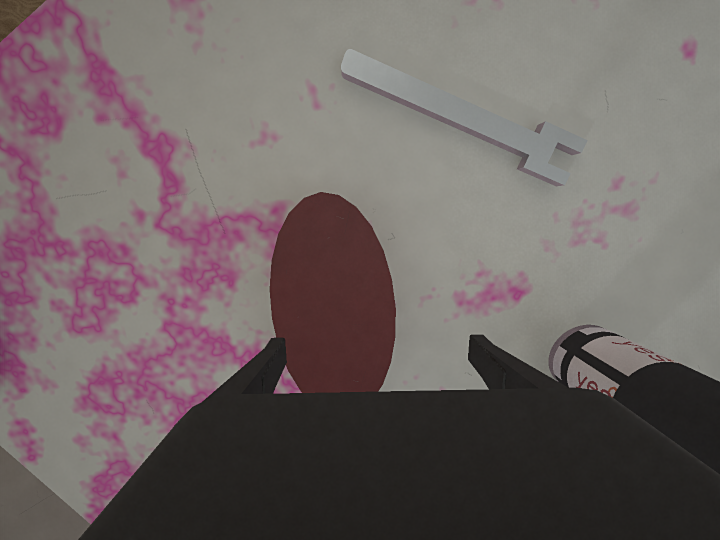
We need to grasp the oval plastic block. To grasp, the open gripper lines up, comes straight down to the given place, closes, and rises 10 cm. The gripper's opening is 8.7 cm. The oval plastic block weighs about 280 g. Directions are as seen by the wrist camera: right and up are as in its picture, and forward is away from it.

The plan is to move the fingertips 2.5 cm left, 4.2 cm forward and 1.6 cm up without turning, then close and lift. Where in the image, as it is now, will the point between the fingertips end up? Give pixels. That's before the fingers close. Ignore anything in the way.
[333, 304]

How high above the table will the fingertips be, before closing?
2.4 cm

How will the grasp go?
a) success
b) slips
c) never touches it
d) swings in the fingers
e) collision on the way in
a
